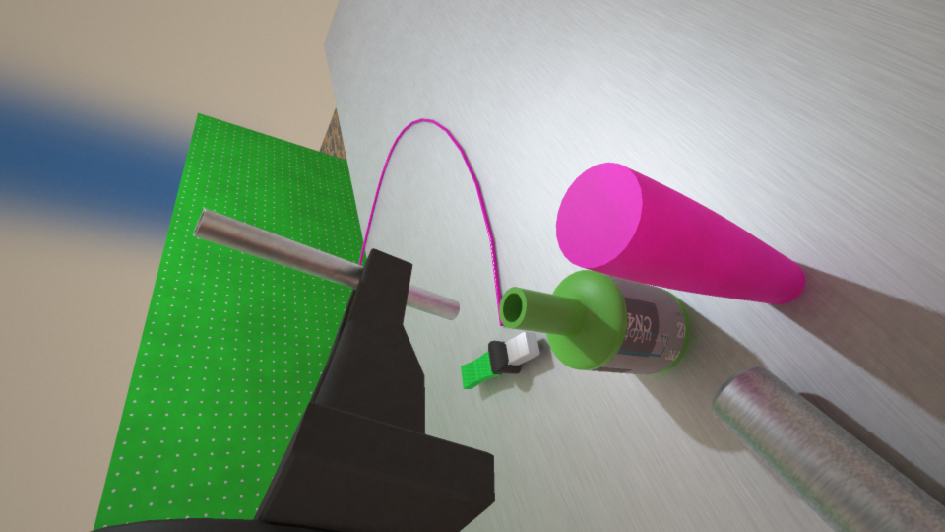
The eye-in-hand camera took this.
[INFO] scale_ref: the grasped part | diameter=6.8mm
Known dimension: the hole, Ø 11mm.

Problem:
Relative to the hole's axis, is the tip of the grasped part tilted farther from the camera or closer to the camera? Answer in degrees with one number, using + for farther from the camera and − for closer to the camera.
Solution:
5.0
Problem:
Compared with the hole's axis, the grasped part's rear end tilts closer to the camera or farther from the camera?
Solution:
Closer
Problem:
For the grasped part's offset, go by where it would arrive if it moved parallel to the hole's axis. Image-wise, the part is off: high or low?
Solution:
Low
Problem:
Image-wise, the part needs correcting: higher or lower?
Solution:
Higher
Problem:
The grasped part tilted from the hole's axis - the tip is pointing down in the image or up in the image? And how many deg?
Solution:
8.7 deg down
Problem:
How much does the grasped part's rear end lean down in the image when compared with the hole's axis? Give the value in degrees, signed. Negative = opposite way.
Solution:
-8.7
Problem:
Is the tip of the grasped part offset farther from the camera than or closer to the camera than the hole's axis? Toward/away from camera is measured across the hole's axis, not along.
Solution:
Closer
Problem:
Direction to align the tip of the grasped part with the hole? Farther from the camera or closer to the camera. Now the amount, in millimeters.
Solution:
2.3 mm farther
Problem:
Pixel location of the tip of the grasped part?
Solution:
(453, 310)
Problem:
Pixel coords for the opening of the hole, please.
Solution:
(512, 307)
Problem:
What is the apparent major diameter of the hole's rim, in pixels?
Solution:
30
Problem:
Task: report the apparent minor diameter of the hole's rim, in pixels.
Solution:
19
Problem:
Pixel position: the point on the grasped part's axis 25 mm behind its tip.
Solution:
(388, 288)
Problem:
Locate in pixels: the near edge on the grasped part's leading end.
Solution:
(459, 311)
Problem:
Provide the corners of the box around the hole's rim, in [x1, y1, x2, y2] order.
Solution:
[503, 292, 522, 322]
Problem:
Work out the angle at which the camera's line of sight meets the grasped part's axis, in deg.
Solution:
53.6
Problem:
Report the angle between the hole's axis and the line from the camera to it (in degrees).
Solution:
50.8
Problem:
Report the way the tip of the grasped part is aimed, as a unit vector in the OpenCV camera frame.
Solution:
[0.73, 0.32, 0.60]
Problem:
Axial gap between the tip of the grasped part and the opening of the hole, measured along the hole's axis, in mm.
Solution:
26.6 mm
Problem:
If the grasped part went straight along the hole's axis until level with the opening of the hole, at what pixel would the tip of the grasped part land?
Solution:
(514, 319)
